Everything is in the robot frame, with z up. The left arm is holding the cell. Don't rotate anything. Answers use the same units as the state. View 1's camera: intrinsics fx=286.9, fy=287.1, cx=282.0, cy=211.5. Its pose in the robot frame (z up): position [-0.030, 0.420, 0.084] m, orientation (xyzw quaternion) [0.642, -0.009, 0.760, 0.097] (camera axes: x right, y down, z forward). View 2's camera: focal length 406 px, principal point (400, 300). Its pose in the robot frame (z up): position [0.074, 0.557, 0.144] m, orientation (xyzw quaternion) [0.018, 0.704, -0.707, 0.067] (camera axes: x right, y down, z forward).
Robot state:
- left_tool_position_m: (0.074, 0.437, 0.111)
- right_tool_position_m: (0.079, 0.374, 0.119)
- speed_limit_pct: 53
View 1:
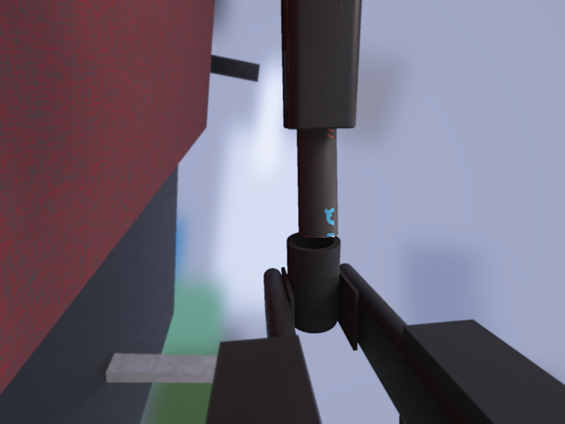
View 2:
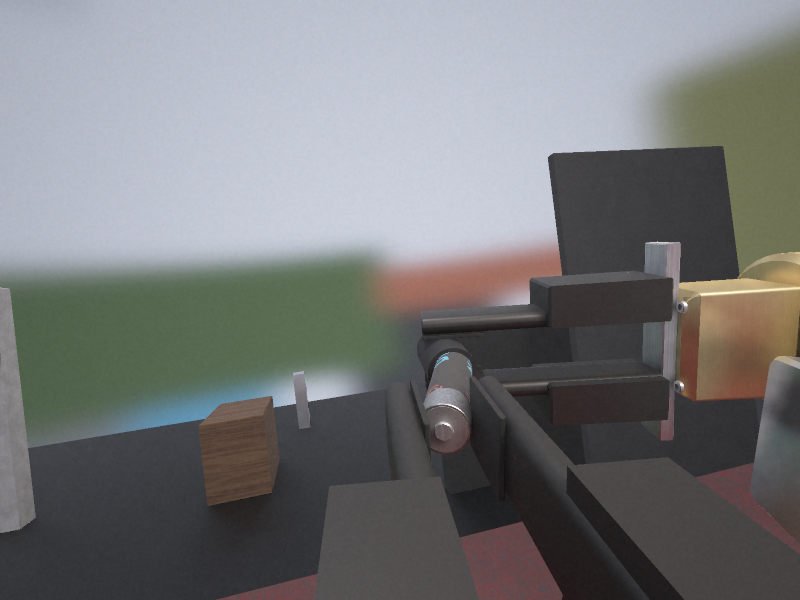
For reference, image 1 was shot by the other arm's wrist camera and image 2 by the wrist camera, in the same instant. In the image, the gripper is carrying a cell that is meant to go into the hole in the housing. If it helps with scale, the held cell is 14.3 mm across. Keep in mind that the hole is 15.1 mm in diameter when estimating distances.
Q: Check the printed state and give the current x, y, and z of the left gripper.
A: (0.074, 0.437, 0.111)
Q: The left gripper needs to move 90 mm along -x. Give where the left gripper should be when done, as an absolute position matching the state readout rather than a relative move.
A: (-0.016, 0.437, 0.111)
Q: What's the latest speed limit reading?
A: 53%
